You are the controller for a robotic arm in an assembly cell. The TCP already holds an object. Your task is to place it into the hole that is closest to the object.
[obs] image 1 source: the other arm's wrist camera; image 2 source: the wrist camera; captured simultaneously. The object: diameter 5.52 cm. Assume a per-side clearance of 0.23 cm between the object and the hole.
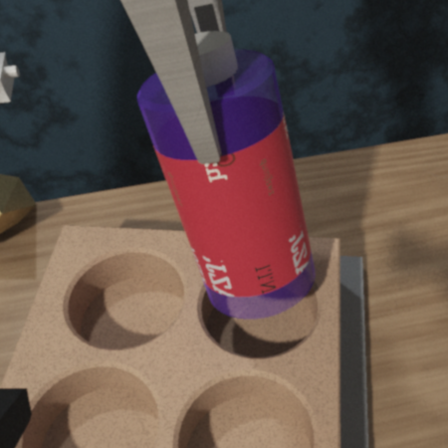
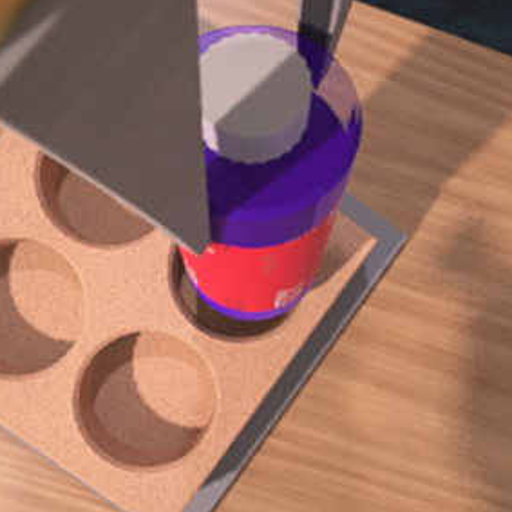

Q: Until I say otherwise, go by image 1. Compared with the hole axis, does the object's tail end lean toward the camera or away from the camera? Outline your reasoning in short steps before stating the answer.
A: If it were straight, the object would be seen about 35° from end-on
It's seen about 50° from end-on
Its tail end leans 50 - 35 = 15° away from the camera, so its leading end points toward the camera
Answer: Away
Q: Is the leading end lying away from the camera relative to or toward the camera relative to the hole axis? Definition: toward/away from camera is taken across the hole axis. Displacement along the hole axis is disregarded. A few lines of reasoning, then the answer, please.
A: Leading end at [262, 282], hole at [259, 302]
Gap along the axis ≈ 7.7 mm
Pushed straight in, it lands at [262, 291]
Its miss has a component of 11.5 px away from the camera
Scale that way ≈ 1.62 px/mm
Offset = 11.5 / 1.62 = 7.1 mm
Answer: Away
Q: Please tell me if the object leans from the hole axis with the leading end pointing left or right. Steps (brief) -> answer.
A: Leading end at [262, 282]
50 mm back along its center line: [239, 201]
If it were straight, that would be at [259, 217]
The difference has a component of 19.6 px left
At about 2.24 px/mm, that's 19.6 / 2.24 = 8.8 mm
Its tail end leans asin(8.8 / 50) = 10° that way, so its leading end points right
Answer: Right
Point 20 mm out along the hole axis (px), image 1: [258, 280]
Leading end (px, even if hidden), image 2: [252, 257]
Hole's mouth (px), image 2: [240, 270]
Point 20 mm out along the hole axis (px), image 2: [241, 269]
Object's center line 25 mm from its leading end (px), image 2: [252, 236]
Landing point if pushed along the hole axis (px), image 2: [252, 257]
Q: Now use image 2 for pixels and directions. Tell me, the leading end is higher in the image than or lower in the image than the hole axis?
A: Higher
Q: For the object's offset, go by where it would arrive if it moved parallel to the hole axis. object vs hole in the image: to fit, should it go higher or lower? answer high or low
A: low
